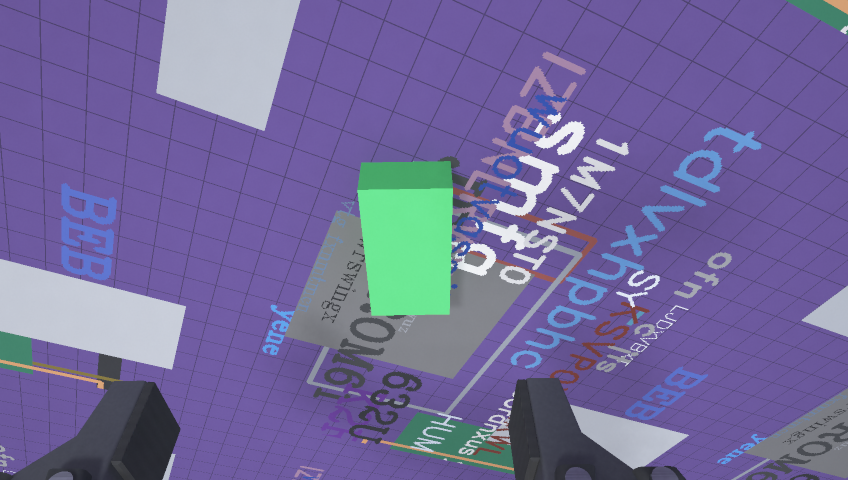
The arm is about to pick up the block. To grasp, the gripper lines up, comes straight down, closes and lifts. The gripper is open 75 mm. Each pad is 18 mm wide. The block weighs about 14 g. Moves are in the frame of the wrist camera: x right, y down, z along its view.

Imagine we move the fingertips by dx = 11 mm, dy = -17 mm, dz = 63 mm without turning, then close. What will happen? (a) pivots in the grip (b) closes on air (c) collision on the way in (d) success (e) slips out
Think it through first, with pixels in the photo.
Open fingertips: (290, 296) and (514, 295)
Their height above the table: 3 mm
Way in: clear.
The fingers overlap it by 10 mm from their tips.
Width at the pads: 24 mm
Once gripped, the pads press on it head-on.
Weight: about 14 g
Center of mass: (408, 243), 23 mm horizontally from the middle of where it's gripped
The pads can hold that.
Answer: d

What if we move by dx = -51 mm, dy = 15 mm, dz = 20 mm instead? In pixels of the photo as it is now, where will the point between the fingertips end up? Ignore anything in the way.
(154, 439)

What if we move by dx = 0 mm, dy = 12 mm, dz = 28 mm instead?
(356, 416)
